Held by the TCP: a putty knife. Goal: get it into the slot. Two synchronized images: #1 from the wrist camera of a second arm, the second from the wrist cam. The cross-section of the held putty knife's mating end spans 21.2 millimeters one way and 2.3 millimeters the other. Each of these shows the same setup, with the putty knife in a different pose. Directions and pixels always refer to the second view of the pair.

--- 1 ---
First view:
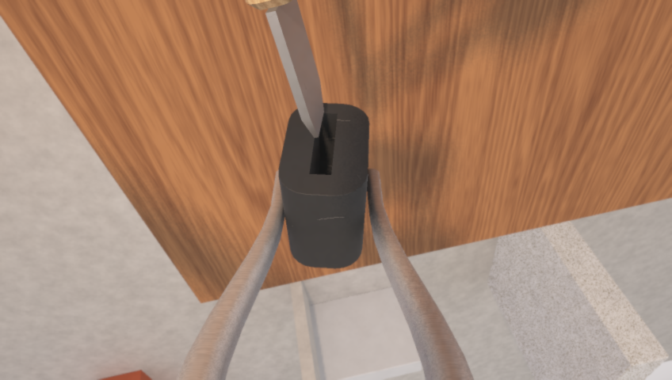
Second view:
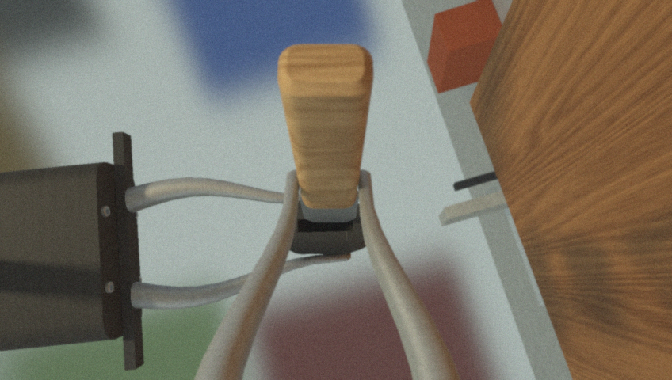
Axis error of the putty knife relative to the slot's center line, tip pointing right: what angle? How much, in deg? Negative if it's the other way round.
-9

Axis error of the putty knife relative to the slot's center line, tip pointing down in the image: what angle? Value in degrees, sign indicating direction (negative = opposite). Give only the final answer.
15

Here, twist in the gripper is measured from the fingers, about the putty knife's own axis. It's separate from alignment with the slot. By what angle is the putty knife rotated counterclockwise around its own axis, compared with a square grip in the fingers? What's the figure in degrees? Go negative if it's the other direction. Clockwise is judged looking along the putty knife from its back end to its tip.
0

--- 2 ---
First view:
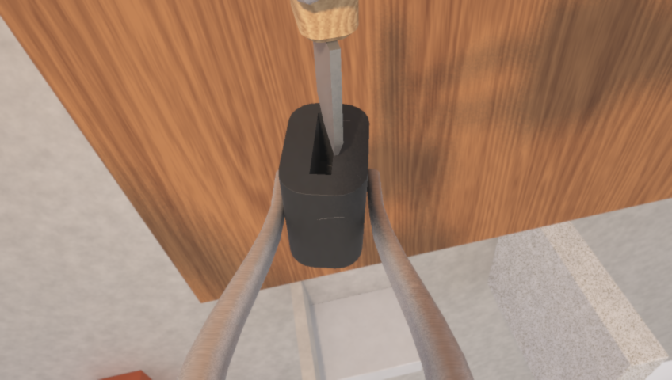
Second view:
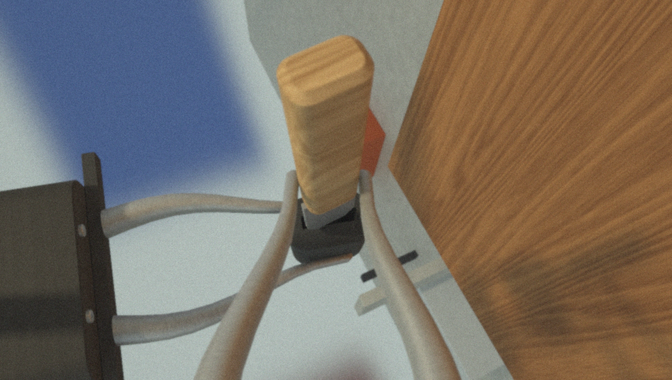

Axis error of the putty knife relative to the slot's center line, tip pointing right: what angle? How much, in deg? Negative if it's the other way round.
2

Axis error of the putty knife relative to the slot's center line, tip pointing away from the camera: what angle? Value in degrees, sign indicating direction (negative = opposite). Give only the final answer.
-1

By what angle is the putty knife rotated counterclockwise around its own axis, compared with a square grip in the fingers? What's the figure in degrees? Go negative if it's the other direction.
27
